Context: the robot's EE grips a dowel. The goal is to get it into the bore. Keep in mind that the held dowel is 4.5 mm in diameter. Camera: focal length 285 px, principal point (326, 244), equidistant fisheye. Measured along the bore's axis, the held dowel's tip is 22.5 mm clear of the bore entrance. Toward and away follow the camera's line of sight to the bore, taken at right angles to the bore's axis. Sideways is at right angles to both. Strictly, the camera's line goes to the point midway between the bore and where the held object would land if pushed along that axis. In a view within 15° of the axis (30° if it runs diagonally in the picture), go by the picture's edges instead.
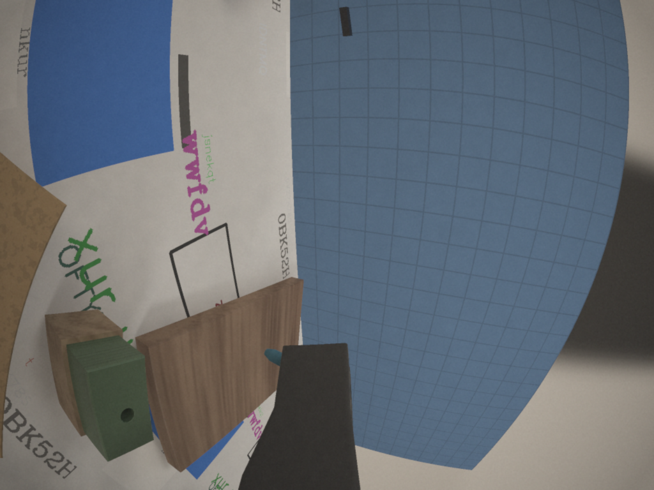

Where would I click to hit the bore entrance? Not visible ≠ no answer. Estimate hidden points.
(127, 415)
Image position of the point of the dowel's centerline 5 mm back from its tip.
(278, 358)
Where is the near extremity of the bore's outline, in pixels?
(121, 412)
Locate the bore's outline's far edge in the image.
(133, 417)
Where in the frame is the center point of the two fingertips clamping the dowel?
(319, 363)
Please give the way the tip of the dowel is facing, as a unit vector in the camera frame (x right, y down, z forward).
[-0.88, -0.28, 0.38]
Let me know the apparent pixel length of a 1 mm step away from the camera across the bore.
2.3
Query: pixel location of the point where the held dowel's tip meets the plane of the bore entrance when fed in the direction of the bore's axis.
(217, 331)
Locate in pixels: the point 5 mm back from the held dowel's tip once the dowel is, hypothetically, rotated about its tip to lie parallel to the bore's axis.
(278, 356)
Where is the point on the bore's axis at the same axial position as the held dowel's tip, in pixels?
(174, 456)
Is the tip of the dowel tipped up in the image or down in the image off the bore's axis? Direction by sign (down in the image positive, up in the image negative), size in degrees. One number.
-6
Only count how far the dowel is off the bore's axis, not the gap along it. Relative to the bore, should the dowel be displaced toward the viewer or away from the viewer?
Toward the viewer
